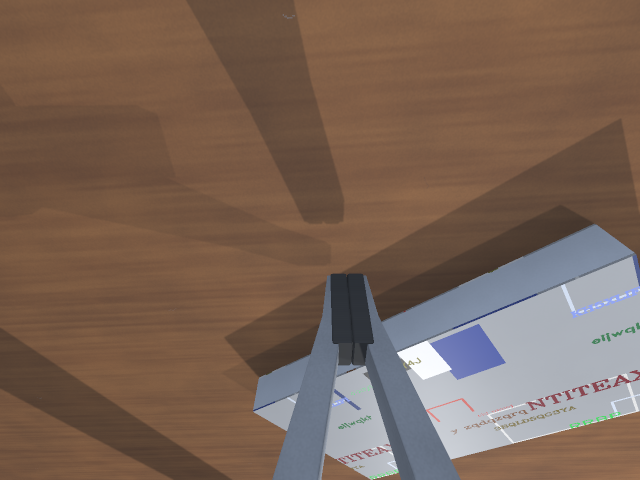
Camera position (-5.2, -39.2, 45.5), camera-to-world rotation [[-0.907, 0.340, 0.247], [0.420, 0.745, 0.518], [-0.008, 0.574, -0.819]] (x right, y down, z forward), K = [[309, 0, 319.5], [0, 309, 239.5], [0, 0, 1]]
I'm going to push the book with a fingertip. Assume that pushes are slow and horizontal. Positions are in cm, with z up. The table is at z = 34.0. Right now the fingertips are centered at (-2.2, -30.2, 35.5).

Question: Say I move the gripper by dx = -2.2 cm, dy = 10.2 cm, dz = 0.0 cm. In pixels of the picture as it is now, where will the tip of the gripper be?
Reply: (445, 388)

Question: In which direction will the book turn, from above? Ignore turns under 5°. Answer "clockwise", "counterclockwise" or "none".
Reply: none

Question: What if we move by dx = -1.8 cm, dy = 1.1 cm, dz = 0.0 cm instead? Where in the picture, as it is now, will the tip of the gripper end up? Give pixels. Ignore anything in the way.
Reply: (392, 289)

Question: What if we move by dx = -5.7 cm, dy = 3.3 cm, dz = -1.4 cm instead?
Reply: (478, 275)
